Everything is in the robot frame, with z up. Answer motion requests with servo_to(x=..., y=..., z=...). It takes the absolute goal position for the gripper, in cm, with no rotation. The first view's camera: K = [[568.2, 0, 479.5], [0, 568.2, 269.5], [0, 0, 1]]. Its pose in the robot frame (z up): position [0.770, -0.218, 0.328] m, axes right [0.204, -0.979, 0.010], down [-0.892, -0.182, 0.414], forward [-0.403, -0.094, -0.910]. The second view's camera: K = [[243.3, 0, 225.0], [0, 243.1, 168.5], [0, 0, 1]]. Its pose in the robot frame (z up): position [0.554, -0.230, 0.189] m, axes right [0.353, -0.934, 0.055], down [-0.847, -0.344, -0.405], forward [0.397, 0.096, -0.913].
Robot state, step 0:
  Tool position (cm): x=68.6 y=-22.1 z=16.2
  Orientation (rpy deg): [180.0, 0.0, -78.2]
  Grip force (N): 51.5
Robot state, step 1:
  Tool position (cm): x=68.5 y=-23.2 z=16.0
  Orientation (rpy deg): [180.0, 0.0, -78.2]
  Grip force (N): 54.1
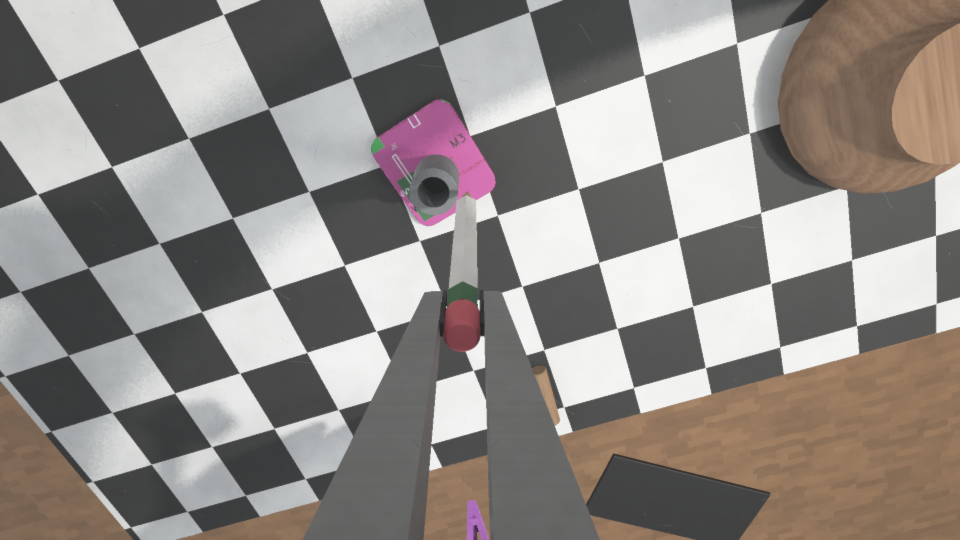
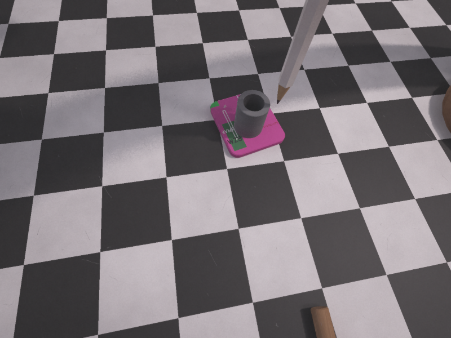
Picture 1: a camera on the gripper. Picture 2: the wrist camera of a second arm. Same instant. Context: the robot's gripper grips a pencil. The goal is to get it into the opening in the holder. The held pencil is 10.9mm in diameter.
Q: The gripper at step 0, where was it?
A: x=68.6 y=-22.1 z=16.2

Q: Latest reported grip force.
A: 54.1 N

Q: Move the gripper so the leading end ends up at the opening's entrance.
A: servo_to(x=68.1, y=-21.5, z=15.8)
